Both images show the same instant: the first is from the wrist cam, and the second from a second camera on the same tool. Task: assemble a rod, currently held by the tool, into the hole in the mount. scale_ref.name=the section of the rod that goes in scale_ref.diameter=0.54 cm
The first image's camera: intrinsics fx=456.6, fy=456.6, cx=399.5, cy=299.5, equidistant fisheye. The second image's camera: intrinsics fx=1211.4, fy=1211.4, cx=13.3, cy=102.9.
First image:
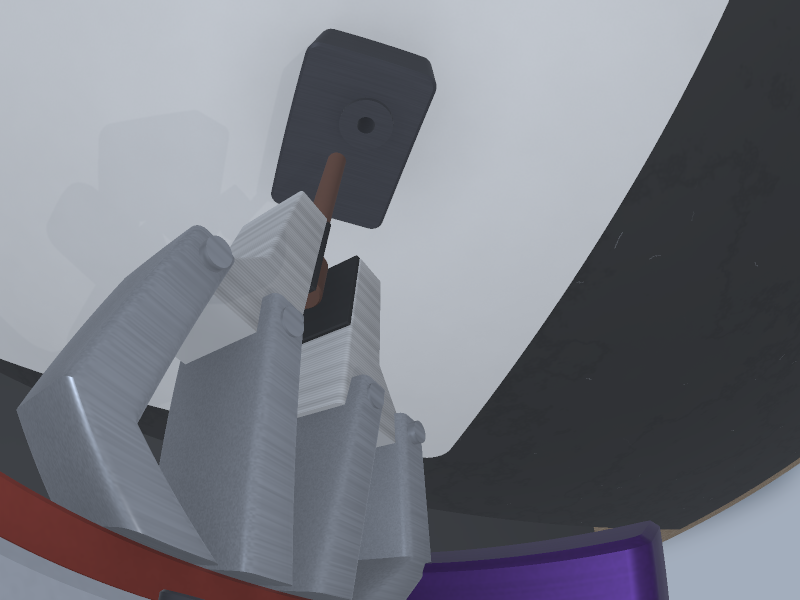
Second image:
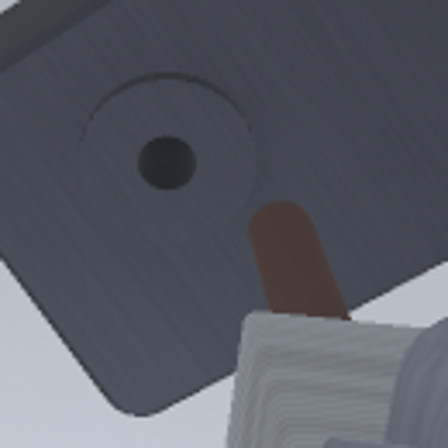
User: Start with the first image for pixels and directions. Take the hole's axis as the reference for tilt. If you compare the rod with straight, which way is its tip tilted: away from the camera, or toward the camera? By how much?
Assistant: Toward the camera, 3 degrees
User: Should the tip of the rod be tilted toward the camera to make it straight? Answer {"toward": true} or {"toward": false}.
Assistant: {"toward": false}
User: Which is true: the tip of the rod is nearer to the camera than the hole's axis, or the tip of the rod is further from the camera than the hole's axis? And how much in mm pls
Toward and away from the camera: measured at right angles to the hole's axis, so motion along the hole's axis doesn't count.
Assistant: 7.4 mm further
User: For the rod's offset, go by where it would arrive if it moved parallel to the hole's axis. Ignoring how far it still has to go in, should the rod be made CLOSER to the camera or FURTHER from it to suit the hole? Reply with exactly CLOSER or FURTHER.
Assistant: CLOSER
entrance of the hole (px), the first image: x=365, y=125
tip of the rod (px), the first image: x=336, y=160
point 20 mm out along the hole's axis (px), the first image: x=361, y=150
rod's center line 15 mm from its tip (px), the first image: x=329, y=186
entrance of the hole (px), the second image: x=167, y=163
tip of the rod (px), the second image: x=280, y=230
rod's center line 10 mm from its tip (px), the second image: x=298, y=283
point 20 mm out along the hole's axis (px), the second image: x=166, y=254
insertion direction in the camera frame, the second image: [0.12, -0.32, 0.94]
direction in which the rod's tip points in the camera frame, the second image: [0.07, -0.30, 0.95]
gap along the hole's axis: 14.4 mm
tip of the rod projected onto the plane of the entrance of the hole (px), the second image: x=267, y=167
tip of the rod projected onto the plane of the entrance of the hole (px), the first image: x=342, y=141
